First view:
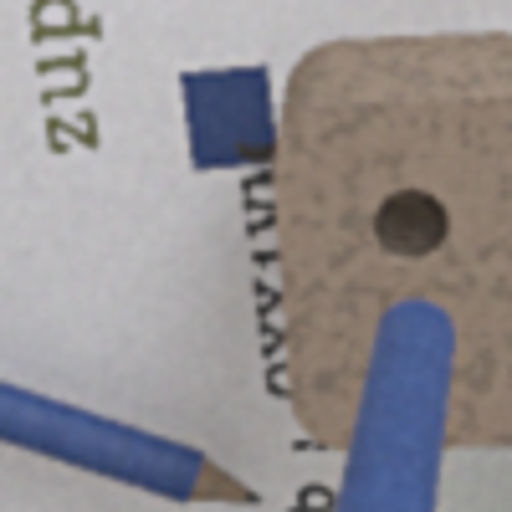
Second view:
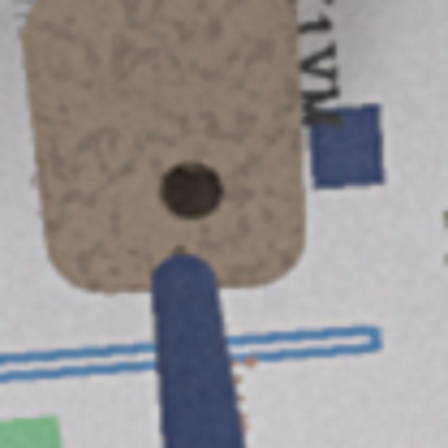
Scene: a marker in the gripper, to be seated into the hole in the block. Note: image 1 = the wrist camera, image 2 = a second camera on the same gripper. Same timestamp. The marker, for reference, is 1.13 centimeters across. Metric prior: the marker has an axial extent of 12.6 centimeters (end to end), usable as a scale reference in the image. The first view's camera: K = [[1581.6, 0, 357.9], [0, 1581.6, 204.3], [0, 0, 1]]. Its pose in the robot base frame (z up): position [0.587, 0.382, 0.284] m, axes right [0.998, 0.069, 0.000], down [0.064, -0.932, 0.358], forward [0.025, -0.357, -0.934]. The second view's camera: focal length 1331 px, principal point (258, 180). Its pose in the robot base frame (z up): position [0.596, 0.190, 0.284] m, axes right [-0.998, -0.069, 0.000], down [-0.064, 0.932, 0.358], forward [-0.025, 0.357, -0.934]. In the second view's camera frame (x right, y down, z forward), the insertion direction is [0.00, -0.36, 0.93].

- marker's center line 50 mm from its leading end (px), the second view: (197, 394)
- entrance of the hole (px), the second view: (191, 191)

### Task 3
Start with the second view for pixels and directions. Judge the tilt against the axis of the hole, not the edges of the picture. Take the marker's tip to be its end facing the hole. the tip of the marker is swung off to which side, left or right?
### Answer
left

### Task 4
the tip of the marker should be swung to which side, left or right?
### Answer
right
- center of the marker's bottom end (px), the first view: (423, 295)
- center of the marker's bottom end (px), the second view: (179, 247)
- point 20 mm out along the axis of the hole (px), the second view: (186, 231)
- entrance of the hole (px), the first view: (411, 226)
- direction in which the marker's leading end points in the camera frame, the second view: [-0.11, -0.37, 0.92]
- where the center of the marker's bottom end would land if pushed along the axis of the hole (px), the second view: (186, 191)
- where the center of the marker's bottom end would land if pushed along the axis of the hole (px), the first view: (416, 226)
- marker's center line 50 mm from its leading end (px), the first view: (394, 459)
